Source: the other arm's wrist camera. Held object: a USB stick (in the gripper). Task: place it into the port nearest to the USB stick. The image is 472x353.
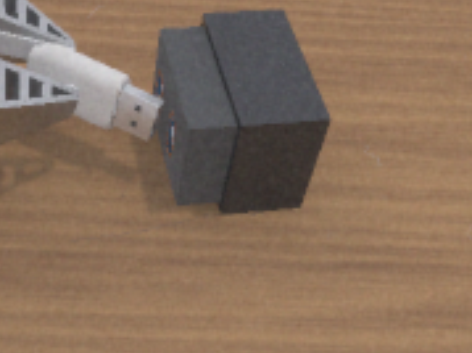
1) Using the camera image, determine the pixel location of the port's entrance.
(170, 135)
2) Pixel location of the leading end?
(156, 121)
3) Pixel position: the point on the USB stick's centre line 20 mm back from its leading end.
(95, 92)
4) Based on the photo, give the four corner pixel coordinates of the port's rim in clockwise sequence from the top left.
(171, 113), (174, 125), (170, 156), (167, 144)
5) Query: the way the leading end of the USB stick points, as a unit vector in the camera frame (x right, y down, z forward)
[0.88, 0.44, -0.17]
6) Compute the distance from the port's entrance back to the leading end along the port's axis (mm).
4.8
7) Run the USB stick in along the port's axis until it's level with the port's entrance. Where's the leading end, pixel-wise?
(173, 120)
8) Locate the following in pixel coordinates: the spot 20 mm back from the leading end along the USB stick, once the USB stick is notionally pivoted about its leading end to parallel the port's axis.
(86, 126)
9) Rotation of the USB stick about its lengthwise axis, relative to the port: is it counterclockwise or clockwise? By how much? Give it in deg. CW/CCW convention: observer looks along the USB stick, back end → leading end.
Hard to tell from this view: somewhere between 8° counterclockwise and 38° counterclockwise. I'd look again from closer, or from another side.
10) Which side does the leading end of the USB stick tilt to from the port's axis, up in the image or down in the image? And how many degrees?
28° down
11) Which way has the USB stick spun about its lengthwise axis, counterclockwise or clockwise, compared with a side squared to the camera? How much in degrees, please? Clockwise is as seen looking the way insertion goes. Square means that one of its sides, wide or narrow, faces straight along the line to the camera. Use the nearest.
Can't tell exactly from this view: somewhere between 38° clockwise and 9° clockwise. A closer look or another angle would help.
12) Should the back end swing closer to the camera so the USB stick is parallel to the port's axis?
Yes
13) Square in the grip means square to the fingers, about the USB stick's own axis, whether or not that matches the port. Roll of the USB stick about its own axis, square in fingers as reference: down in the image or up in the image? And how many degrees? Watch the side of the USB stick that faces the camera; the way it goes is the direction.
Hard to tell from this view: probably between 34° up and 5° up. A closer look or another angle would help.
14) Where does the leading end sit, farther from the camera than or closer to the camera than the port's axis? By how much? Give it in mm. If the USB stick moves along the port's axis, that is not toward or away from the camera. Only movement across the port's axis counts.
Hard to tell from this view: somewhere between 11.0 mm closer and 5.0 mm farther. A closer look or another angle would help.
